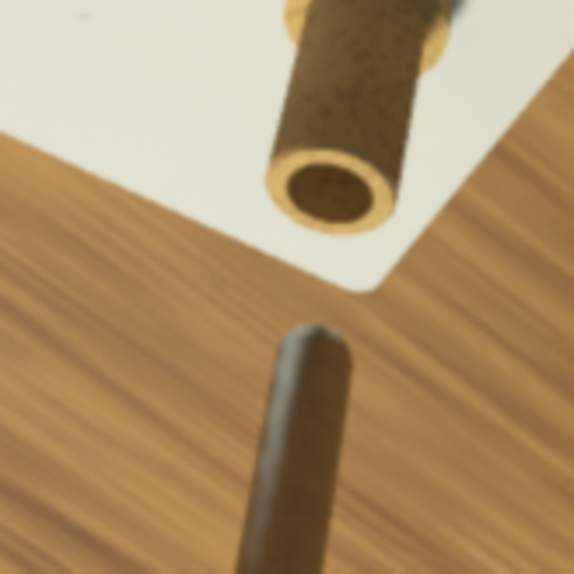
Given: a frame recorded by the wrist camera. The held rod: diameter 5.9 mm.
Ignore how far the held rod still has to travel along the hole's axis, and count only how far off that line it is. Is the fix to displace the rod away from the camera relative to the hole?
Yes
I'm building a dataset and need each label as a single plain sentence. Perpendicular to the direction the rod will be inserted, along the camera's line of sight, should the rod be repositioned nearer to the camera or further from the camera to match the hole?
It should be repositioned further from the camera.
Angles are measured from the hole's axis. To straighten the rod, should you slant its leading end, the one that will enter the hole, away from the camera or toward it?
toward
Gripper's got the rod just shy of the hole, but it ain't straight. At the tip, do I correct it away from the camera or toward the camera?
Toward
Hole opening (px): [329, 193]
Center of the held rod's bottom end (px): [319, 333]
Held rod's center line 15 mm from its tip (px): [289, 508]
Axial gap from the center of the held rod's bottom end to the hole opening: 14.2 mm
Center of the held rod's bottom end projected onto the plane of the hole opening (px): [347, 191]
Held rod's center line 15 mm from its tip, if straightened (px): [283, 511]
